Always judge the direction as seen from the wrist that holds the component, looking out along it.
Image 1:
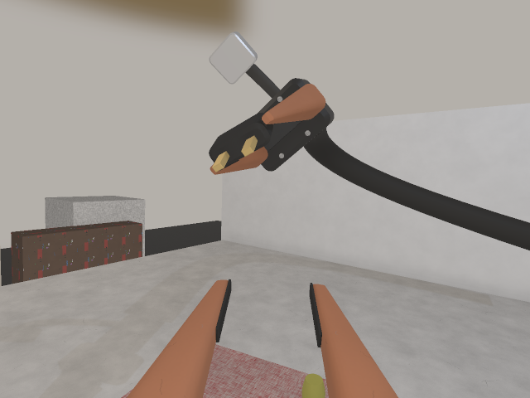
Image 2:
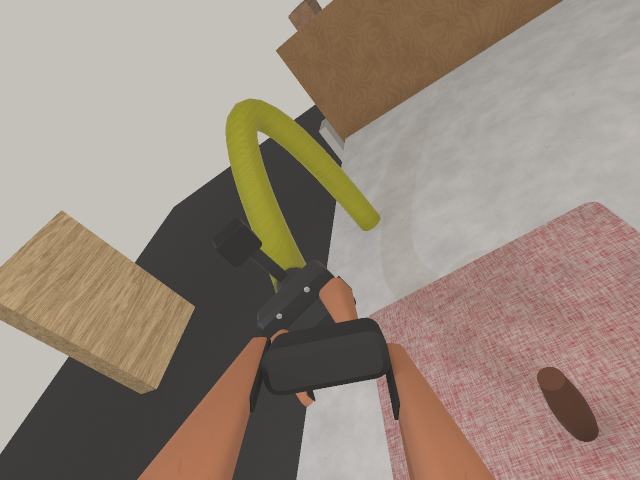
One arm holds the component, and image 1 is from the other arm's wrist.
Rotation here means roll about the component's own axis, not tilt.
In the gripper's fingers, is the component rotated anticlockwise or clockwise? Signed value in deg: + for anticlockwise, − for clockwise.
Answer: 14
